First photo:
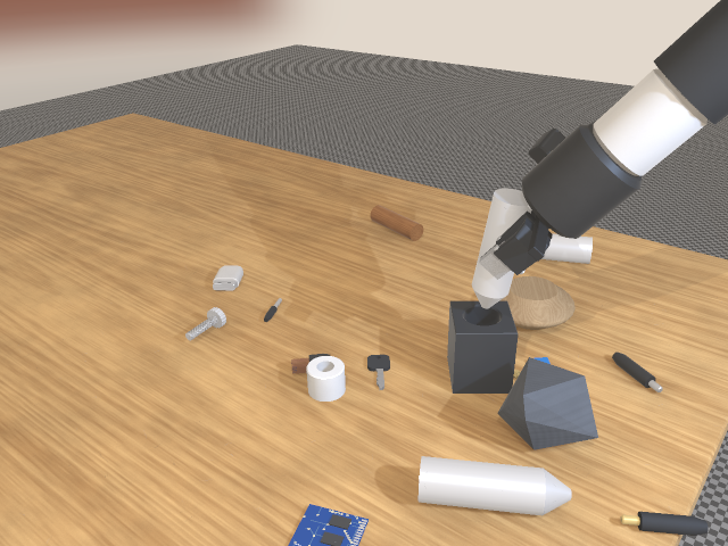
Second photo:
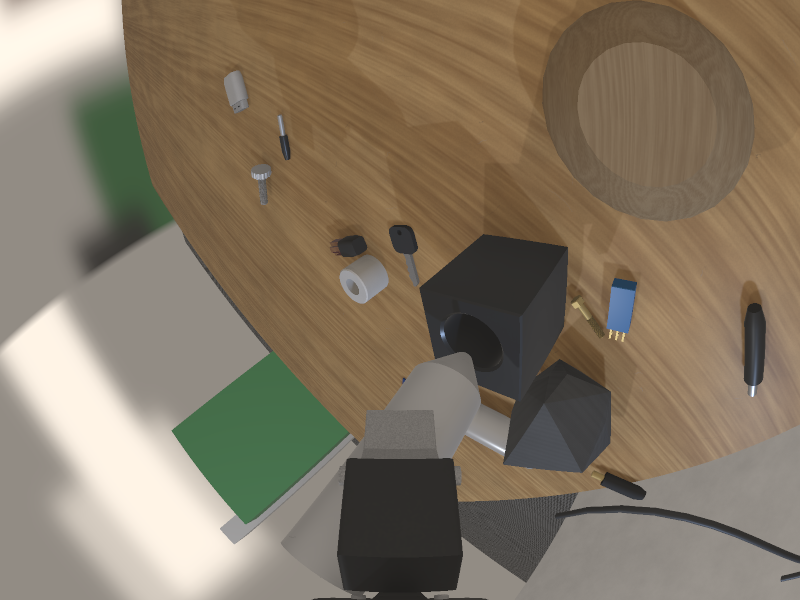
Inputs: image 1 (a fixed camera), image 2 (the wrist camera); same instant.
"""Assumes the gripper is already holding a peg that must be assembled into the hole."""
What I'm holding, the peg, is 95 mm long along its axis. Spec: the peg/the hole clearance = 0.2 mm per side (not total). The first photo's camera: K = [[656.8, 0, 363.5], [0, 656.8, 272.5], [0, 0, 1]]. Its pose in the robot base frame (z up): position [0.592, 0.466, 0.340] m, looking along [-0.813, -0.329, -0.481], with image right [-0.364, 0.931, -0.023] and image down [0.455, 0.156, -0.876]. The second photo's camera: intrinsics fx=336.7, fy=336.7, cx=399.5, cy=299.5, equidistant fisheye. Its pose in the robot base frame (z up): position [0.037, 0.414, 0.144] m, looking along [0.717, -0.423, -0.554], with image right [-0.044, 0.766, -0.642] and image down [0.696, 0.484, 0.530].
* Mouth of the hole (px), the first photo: [482, 314]
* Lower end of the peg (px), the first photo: [485, 306]
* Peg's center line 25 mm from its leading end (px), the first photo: [492, 279]
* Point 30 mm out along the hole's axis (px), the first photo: [484, 282]
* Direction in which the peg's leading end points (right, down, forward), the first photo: [-0.12, 0.85, 0.52]
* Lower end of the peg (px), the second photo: [464, 357]
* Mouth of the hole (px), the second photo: [470, 343]
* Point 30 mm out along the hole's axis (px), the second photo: [428, 391]
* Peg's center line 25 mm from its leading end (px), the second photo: [436, 404]
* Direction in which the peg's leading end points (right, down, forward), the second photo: [0.52, -0.59, 0.62]
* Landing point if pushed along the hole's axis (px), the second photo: [474, 345]
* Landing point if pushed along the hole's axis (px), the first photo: [484, 314]
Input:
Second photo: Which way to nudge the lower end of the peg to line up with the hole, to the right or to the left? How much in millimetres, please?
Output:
1.9 mm left
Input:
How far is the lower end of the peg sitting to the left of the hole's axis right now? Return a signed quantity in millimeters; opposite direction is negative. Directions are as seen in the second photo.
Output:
-1.9
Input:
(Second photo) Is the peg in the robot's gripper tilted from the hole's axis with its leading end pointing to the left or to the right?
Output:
Left
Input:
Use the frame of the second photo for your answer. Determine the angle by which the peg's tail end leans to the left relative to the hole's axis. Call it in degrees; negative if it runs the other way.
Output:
-8
